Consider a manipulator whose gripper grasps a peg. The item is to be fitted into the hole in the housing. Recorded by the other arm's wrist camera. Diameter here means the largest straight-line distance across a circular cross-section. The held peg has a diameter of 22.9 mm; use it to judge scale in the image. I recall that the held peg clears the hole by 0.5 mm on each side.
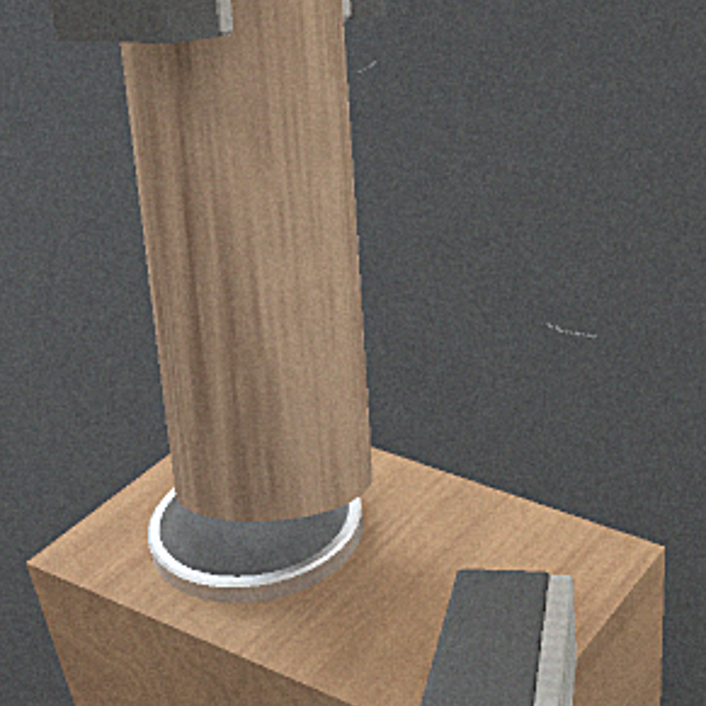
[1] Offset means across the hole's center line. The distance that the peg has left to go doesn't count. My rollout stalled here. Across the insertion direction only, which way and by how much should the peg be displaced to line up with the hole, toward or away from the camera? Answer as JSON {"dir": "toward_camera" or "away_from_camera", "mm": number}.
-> {"dir": "away_from_camera", "mm": 8.5}
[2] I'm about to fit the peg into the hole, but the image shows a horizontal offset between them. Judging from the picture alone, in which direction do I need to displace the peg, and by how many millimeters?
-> Left, 3.1 mm.
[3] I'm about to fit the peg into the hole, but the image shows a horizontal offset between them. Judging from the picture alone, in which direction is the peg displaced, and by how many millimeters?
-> Right, 3.1 mm.
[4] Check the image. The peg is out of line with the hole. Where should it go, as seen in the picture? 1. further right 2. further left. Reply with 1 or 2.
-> 2
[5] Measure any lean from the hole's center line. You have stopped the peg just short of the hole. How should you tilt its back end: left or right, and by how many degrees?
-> Left, 5.1°
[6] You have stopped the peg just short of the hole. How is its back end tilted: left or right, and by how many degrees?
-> Right, 5.1°
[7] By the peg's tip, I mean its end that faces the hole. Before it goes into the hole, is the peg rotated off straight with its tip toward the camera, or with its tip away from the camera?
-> It's rotated with its tip toward the camera.
